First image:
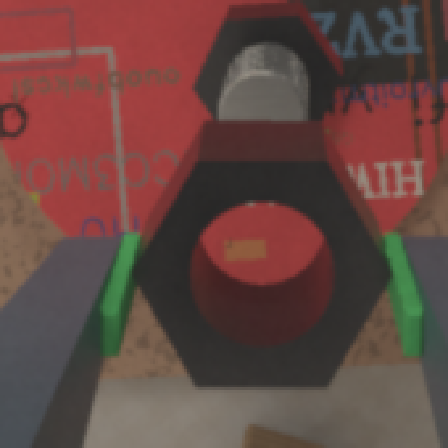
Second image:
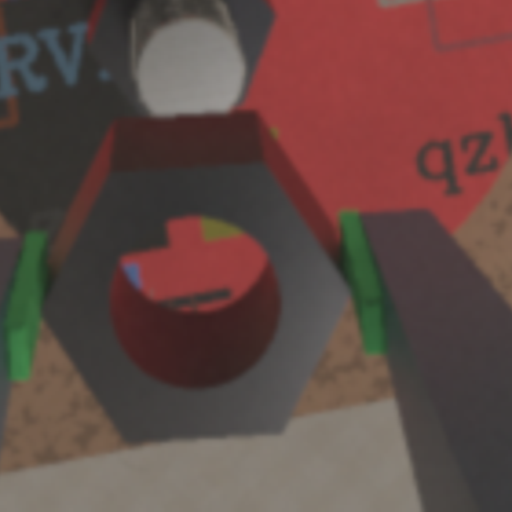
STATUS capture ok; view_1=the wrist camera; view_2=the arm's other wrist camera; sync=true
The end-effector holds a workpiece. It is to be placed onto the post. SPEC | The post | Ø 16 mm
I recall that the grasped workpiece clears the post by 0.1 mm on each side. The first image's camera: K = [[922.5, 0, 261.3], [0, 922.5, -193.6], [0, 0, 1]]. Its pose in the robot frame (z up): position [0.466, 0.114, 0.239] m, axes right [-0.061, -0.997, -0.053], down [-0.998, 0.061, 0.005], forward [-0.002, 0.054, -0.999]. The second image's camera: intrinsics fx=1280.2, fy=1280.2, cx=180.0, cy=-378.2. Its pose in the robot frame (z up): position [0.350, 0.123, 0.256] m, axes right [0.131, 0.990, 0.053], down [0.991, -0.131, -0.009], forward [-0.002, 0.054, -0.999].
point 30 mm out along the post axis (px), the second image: (205, 163)
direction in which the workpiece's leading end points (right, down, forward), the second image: [0.00, 0.00, 1.00]
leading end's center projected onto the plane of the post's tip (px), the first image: (275, 106)
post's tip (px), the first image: (262, 115)
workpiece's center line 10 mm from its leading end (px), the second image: (194, 283)
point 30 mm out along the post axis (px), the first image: (250, 187)
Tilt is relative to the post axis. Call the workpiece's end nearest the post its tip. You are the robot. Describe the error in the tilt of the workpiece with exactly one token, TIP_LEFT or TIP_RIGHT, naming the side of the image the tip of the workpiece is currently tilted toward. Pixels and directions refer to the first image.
TIP_LEFT
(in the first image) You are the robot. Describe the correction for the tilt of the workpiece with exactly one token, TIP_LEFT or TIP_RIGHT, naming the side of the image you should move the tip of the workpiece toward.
TIP_RIGHT
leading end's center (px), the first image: (262, 220)
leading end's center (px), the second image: (193, 234)
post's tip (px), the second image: (189, 73)
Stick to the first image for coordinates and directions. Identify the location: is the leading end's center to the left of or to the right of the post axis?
right
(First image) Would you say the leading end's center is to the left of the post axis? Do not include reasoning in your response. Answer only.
no
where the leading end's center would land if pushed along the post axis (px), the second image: (173, 86)
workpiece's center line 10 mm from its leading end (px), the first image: (262, 258)
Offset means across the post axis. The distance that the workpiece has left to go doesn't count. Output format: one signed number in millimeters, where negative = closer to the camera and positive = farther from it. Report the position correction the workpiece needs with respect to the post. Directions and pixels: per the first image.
1.9
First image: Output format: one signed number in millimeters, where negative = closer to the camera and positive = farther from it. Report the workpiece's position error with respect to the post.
-1.9
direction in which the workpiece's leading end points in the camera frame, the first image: [0.00, 0.00, 1.00]
